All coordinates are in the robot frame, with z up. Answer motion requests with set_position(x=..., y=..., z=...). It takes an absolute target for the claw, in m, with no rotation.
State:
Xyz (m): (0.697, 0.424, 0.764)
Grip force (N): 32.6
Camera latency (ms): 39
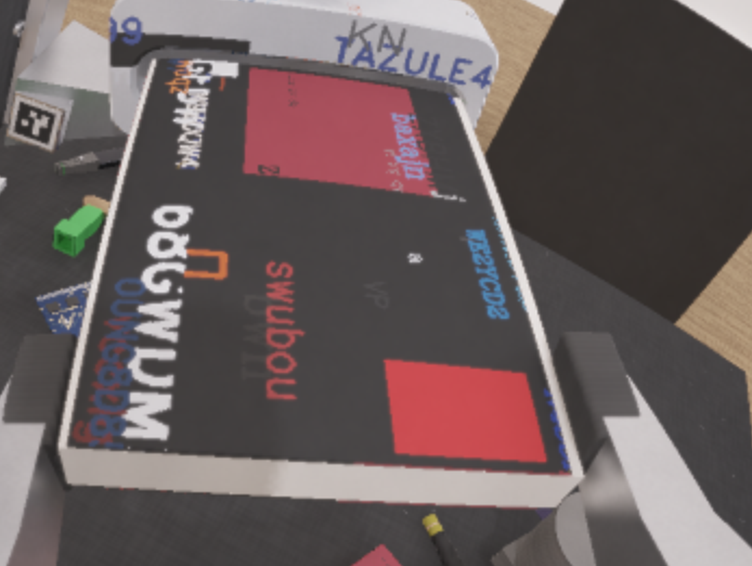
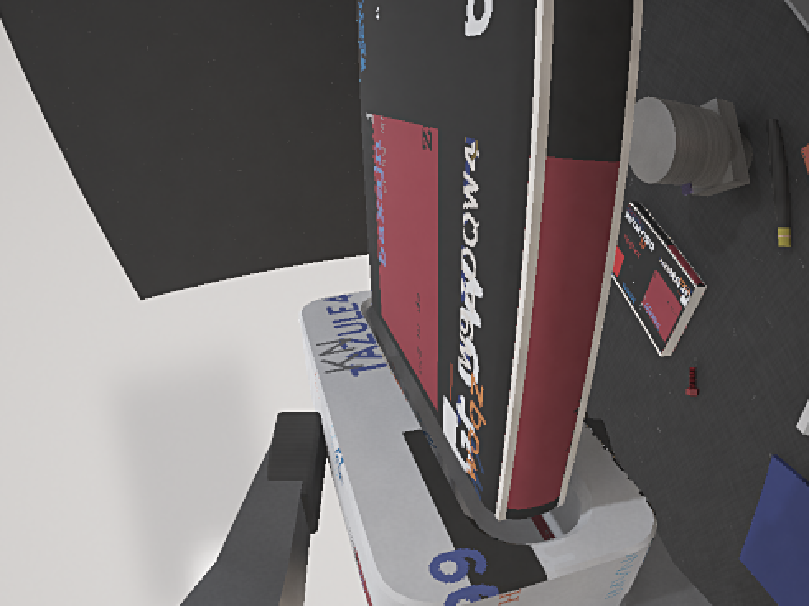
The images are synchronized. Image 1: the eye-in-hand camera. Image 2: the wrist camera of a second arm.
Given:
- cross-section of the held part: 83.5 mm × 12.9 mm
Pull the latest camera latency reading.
39 ms
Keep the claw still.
set_position(x=0.697, y=0.424, z=0.764)
